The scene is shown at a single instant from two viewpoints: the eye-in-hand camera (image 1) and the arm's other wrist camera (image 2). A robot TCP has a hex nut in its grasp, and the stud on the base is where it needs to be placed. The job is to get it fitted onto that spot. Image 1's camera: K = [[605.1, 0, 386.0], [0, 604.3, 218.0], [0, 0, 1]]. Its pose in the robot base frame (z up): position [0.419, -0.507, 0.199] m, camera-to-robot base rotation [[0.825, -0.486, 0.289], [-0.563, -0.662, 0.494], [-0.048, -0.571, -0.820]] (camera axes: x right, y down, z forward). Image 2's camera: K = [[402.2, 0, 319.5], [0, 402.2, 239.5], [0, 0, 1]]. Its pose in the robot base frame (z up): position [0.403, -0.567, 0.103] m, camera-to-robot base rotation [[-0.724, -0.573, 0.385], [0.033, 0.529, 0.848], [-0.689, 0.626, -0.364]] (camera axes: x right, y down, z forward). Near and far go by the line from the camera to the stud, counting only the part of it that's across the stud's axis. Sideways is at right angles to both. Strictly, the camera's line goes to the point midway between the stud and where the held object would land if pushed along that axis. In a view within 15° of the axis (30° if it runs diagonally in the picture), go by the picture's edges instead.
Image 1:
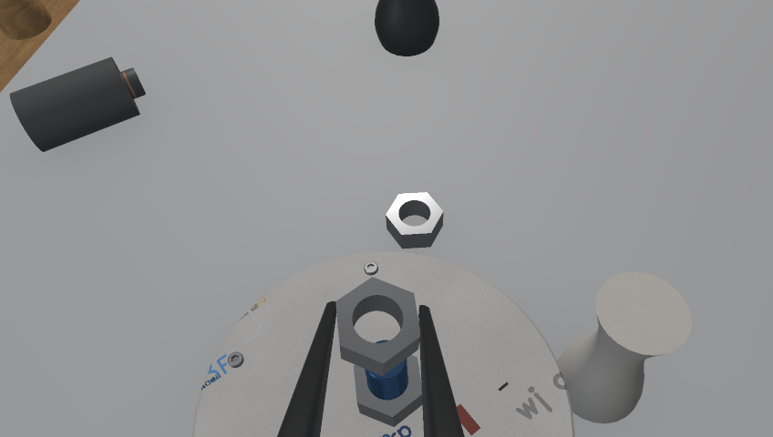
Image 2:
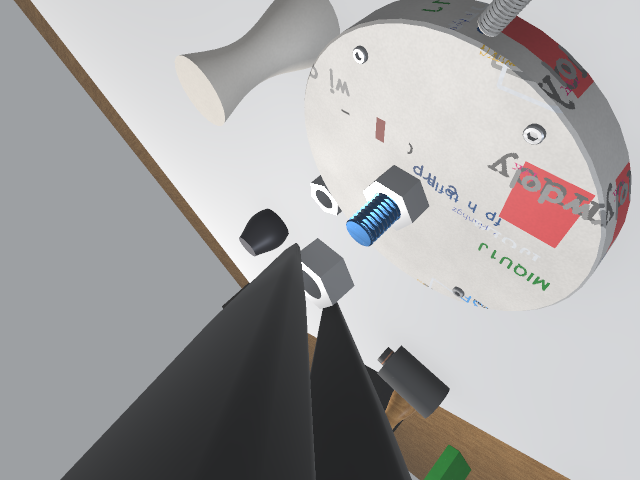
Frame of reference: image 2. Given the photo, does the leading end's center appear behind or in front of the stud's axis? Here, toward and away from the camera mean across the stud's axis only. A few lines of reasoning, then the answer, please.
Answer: Image 2: leading end at [329, 265], stud at [358, 234]
Image 1: leading end at [377, 333], stud at [385, 359]
Let g be the gap along the axis, d the offset away from image 2's camera, and s the offset downward in image 2
s ≈ 1.0 mm
In image 2 it looks 13.8 mm out along the axis: 0.9 g + 0.44 d = 13.8
In image 1 it looks 6.6 mm out along the axis: 0.37 g + 0.92 d - 0.1 s = 6.6
Solving: g = 14.7 mm, d = 1.4 mm
=> behind

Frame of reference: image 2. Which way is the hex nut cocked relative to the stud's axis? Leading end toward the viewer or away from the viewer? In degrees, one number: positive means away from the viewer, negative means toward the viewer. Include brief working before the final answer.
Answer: If it were straight, the hex nut would be seen about 70° from end-on
It's seen about 65° from end-on
Its rear end leans 70 - 65 = 5° toward the viewer, so its leading end points away from the viewer
=> 5

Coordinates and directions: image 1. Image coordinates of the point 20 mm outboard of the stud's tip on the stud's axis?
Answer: [380, 328]

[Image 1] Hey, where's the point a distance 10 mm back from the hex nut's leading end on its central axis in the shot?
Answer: [377, 318]

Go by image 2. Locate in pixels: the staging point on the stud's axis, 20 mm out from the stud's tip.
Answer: [317, 272]

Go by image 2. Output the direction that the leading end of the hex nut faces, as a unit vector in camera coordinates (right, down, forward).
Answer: [0.71, -0.56, 0.44]

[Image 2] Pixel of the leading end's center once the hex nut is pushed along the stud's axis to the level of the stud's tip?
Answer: [358, 237]

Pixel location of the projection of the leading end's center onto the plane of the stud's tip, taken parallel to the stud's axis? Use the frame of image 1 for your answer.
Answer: [380, 355]

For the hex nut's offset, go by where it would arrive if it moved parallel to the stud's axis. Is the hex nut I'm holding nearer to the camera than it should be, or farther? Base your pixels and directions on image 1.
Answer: It's farther than it should be.

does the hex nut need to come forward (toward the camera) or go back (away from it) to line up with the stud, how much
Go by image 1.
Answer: forward, 1.2 mm
